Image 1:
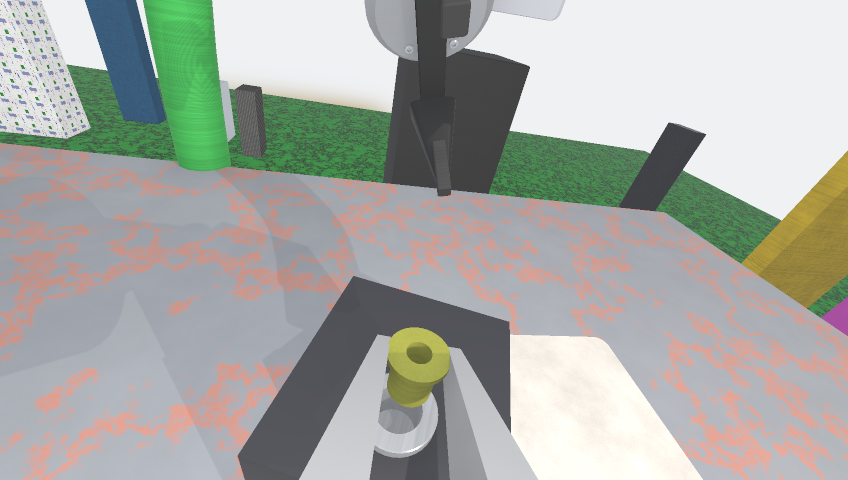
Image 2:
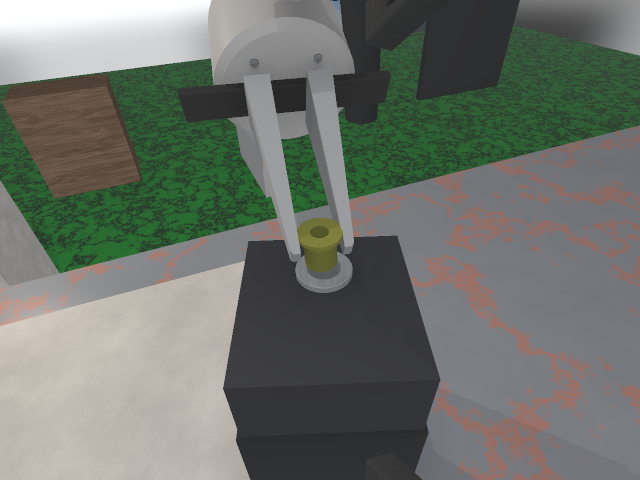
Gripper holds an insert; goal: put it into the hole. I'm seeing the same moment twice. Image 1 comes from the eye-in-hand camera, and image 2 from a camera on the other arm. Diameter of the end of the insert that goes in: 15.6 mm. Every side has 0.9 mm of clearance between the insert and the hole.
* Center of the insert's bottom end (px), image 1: [409, 385]
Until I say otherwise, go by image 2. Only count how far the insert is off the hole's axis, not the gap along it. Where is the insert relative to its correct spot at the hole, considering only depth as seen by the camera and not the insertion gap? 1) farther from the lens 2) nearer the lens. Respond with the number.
2
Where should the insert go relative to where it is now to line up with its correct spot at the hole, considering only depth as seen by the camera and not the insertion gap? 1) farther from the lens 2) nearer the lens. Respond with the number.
1
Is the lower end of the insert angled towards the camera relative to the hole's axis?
No
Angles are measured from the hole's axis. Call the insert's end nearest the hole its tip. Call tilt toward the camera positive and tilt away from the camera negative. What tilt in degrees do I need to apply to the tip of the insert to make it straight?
+2°
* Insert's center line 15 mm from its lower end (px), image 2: [319, 237]
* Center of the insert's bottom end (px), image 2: [321, 260]
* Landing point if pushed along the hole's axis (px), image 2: [321, 273]
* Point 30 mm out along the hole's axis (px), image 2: [322, 218]
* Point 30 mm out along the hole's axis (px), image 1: [412, 355]
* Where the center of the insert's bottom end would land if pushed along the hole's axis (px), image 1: [405, 398]
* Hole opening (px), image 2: [323, 267]
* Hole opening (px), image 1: [398, 408]
